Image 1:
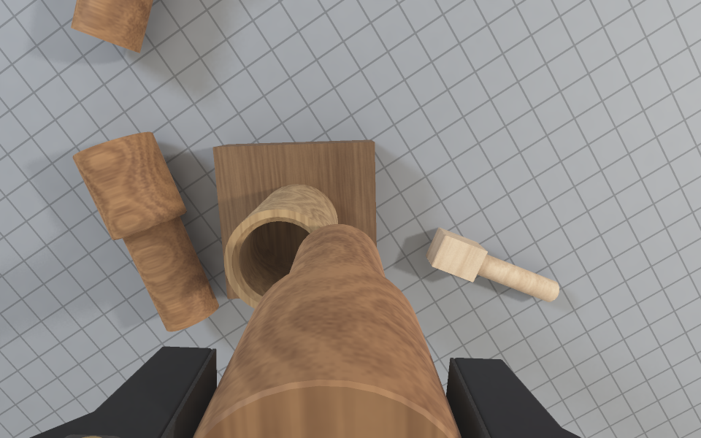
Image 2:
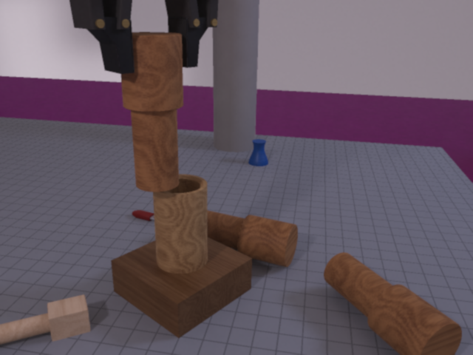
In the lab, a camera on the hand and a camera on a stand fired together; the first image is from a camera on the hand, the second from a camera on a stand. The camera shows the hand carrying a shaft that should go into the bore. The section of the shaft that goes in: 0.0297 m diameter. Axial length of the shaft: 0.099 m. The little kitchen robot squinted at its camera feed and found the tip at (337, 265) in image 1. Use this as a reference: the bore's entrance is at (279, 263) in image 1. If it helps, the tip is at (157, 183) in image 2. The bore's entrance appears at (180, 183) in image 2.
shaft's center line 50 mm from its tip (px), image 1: (334, 333)
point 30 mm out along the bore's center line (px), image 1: (265, 295)
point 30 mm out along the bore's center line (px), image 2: (178, 144)
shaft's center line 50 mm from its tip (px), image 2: (154, 112)
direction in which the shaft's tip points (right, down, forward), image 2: [-0.02, 0.93, 0.36]
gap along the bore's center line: 7 mm
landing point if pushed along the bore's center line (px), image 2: (158, 192)
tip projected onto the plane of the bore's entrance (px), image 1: (338, 259)

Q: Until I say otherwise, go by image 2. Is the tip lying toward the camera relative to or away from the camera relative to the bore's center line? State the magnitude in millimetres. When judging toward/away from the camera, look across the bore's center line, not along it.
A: toward, 14 mm

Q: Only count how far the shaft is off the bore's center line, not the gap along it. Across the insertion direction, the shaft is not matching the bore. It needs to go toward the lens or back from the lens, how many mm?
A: Back from the lens, 14 mm.

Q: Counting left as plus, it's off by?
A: 16 mm

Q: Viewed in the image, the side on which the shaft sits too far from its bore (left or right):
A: Left

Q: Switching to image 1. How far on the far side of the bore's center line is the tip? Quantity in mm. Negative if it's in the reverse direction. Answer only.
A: -7

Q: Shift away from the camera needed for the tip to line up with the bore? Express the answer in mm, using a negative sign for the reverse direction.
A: +7
